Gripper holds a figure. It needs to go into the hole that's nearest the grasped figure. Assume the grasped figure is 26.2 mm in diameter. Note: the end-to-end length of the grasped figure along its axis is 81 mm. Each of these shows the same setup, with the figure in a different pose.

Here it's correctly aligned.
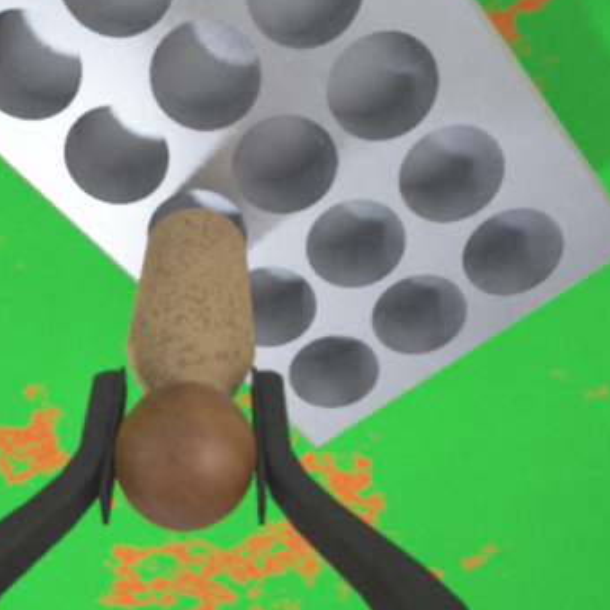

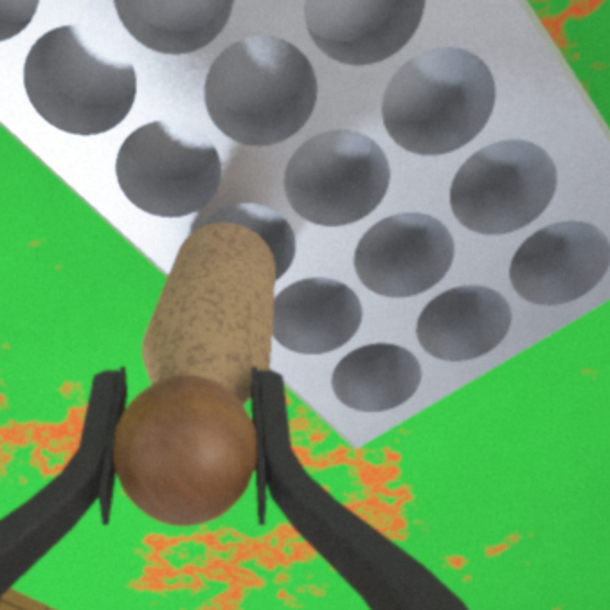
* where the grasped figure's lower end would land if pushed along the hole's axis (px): [224, 250]

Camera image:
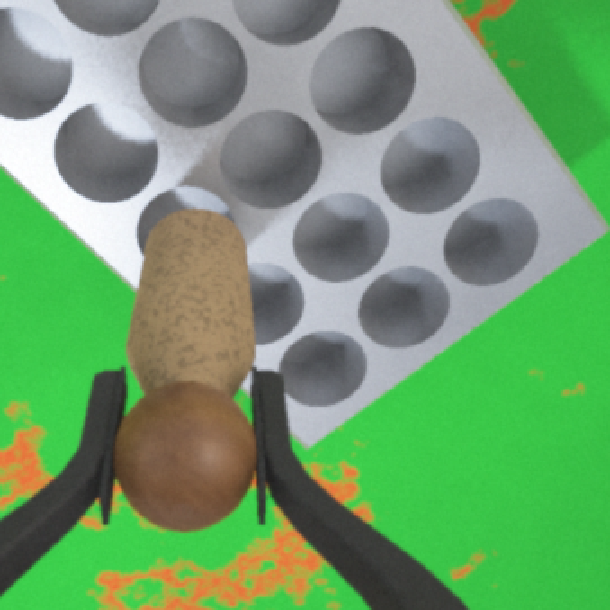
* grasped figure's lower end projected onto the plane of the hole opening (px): [194, 234]

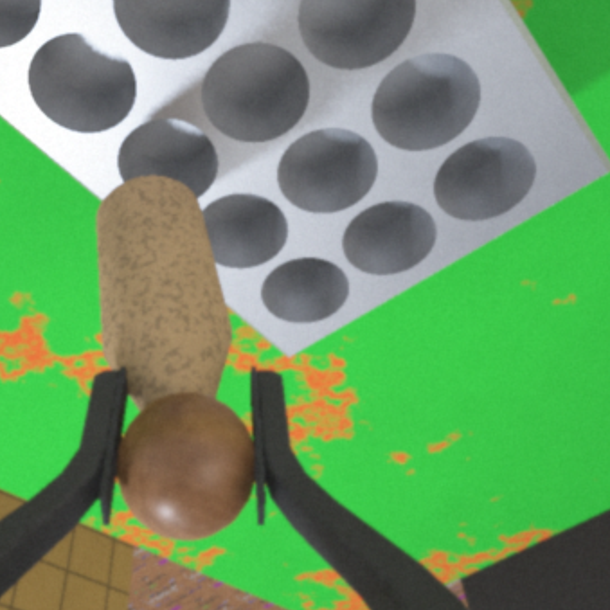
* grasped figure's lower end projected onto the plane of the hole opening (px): [154, 176]

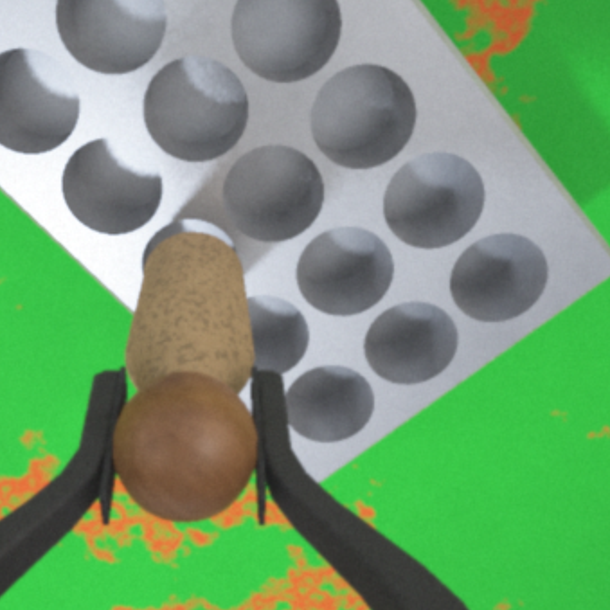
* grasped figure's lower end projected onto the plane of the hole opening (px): [195, 260]

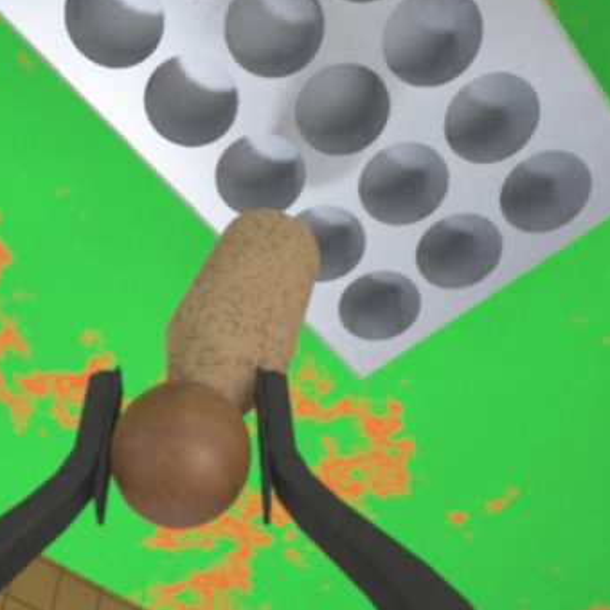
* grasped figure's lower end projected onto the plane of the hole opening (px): [260, 196]
